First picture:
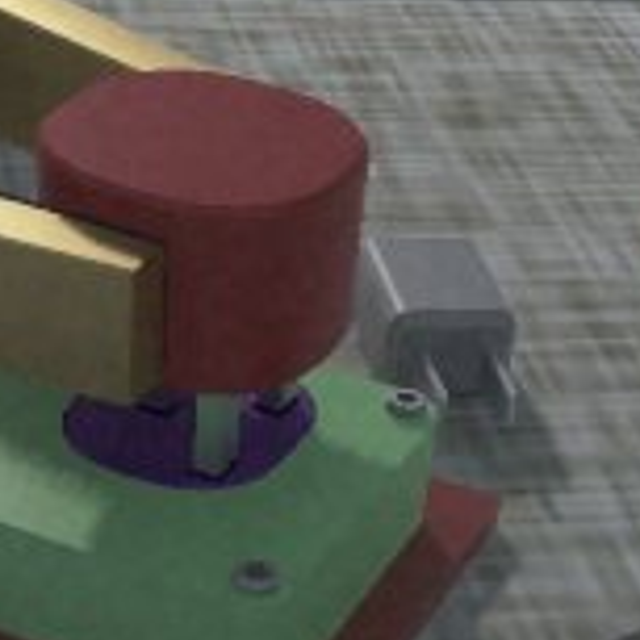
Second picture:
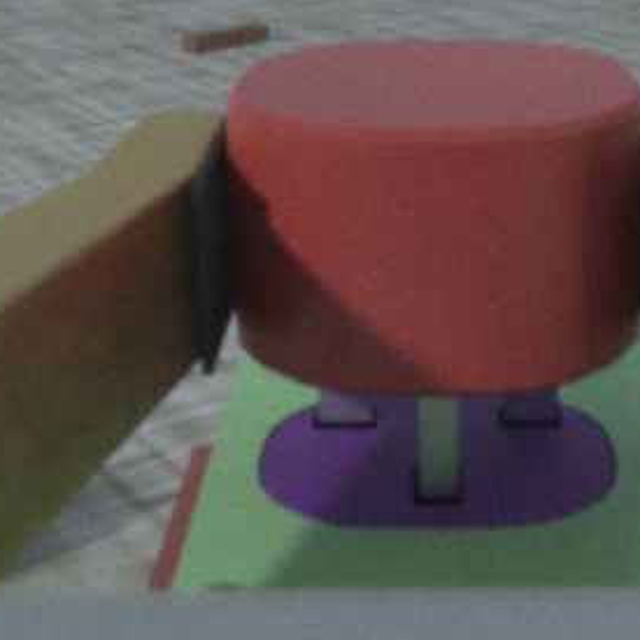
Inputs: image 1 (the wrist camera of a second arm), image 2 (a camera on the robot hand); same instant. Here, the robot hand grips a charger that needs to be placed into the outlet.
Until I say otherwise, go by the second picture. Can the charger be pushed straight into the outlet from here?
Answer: Yes. It's lined up and straight, so push it straight in.
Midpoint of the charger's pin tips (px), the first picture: (191, 415)
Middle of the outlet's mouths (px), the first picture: (191, 415)
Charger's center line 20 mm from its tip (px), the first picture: (197, 294)
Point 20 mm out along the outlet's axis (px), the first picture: (196, 295)
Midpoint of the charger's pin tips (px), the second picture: (438, 452)
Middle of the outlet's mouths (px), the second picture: (437, 453)
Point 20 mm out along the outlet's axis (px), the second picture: (436, 290)
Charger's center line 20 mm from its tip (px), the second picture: (437, 288)
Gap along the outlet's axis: 0.2 mm
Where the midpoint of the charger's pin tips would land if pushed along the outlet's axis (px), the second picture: (438, 453)
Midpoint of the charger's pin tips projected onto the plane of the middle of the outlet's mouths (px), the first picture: (191, 416)

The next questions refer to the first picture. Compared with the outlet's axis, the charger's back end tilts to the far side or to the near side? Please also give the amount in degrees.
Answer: 0°

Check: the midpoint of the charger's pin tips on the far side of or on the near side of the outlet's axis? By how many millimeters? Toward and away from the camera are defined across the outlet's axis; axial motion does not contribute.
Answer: 0.2 mm to the near side
